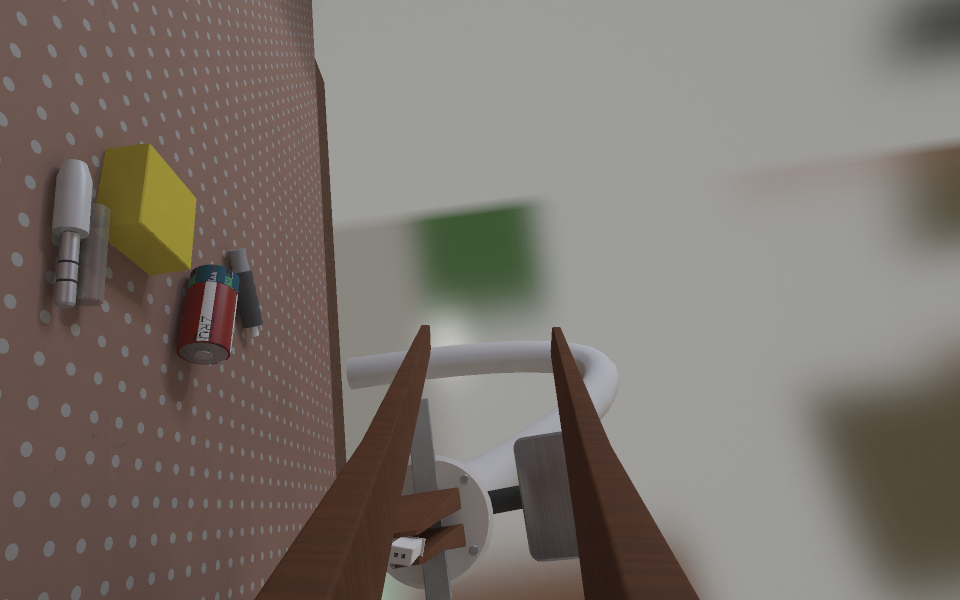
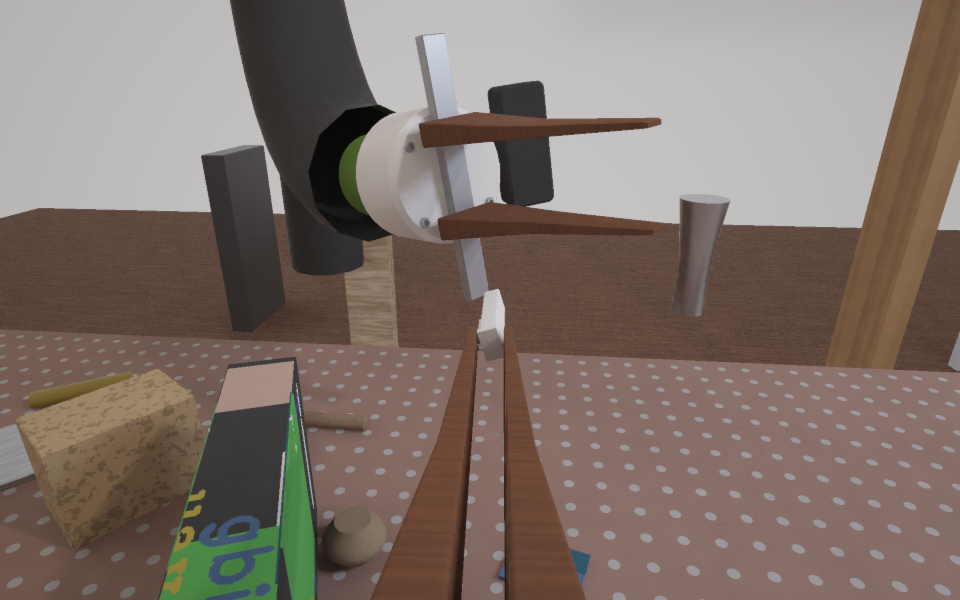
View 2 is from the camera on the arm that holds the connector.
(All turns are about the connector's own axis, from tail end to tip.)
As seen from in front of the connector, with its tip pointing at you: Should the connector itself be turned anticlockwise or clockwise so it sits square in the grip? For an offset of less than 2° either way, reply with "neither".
Anticlockwise
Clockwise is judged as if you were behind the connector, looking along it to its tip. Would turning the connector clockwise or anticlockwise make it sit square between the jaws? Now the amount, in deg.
Clockwise, 17°
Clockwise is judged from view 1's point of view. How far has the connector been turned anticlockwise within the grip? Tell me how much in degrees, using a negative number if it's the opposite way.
-17
